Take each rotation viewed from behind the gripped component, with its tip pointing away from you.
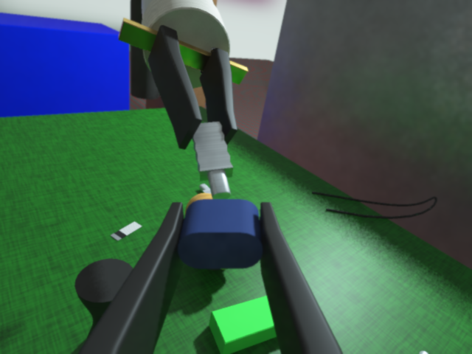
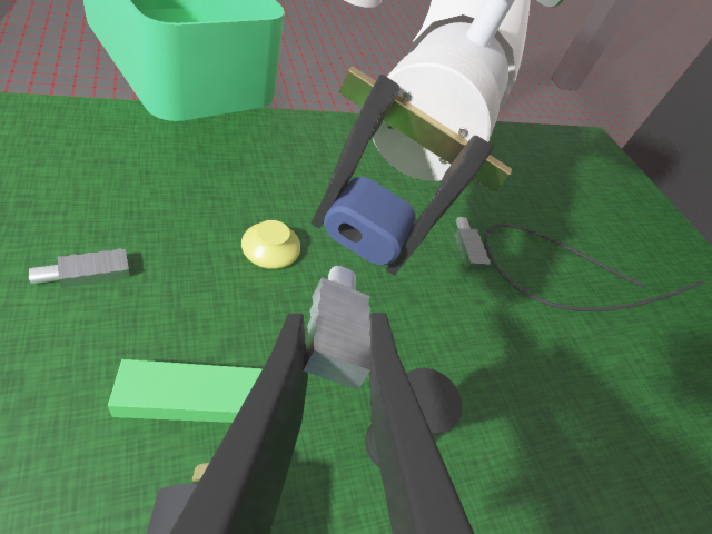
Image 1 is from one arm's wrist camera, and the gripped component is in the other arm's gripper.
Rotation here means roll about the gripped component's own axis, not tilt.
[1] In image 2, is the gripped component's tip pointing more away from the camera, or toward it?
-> Away
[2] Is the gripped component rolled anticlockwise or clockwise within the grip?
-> Clockwise
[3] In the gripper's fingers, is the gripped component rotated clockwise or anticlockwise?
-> Clockwise
